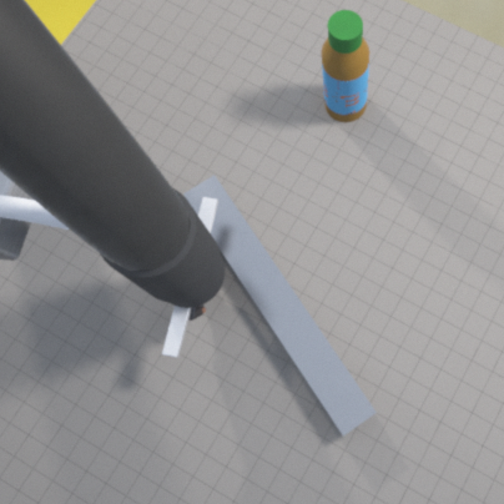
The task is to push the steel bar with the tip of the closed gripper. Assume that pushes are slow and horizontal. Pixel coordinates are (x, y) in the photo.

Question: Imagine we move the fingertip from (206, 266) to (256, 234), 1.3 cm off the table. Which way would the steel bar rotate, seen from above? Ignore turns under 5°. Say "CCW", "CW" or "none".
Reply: CW
